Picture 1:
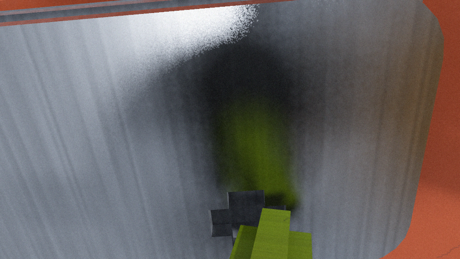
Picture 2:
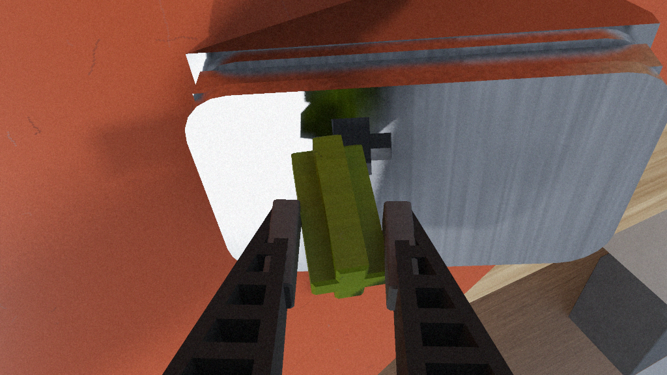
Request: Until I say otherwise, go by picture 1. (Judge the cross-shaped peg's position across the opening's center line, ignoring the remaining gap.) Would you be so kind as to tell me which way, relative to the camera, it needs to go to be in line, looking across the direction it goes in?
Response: Toward the camera
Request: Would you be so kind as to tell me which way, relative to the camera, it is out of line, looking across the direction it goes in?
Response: Away from the camera
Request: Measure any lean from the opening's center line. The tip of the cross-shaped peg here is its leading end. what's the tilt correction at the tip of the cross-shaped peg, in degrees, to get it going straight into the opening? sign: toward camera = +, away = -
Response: +15.2°
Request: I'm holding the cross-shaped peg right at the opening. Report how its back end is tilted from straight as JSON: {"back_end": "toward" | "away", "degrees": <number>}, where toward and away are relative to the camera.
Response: {"back_end": "toward", "degrees": 15.2}
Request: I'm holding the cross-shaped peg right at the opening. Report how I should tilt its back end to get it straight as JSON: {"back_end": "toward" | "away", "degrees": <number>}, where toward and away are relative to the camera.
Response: {"back_end": "away", "degrees": 15.2}
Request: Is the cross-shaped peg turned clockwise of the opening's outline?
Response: Yes.
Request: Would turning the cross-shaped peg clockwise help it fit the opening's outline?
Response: No.
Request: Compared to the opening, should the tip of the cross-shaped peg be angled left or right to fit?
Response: Left.
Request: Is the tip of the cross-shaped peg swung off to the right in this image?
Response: Yes.
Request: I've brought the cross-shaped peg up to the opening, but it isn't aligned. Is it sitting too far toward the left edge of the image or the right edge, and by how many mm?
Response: The right edge, 6.0 mm
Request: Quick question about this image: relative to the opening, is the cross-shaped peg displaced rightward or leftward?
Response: It's displaced rightward.
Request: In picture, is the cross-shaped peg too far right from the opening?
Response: Yes
